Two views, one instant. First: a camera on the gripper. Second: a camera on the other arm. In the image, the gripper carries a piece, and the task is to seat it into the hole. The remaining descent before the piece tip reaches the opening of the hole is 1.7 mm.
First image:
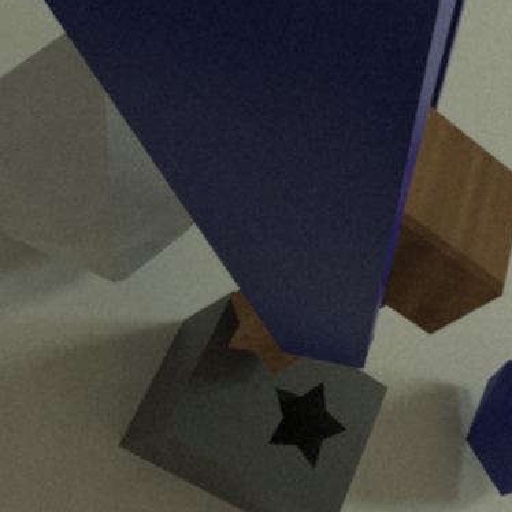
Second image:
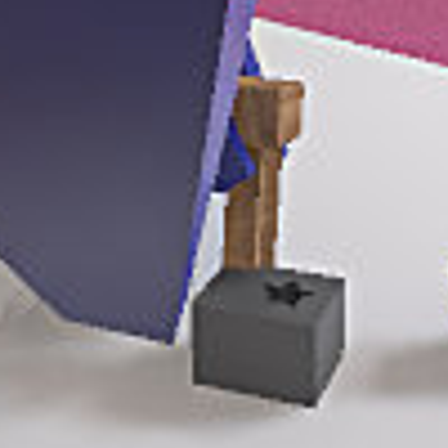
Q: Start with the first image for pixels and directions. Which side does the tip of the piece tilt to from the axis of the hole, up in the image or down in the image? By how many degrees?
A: 8° down
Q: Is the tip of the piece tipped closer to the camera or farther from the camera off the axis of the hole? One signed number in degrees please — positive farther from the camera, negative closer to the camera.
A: -8
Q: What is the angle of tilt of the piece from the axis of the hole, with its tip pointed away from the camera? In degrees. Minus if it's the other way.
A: -8
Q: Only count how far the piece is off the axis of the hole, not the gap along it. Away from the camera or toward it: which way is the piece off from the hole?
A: toward
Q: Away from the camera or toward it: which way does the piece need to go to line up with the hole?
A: away
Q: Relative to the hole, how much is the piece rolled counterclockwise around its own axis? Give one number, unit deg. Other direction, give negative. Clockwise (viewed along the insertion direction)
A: 0
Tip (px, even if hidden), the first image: [261, 331]
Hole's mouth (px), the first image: [306, 421]
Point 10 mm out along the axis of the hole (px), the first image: [331, 416]
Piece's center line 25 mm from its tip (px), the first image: [334, 279]
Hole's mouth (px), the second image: [285, 293]
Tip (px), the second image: [245, 264]
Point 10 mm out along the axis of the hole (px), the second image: [285, 264]
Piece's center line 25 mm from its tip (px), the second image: [250, 187]
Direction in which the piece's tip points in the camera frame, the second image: [-0.05, 0.98, 0.22]
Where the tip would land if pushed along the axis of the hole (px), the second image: [246, 269]
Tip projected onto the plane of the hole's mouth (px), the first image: [257, 333]
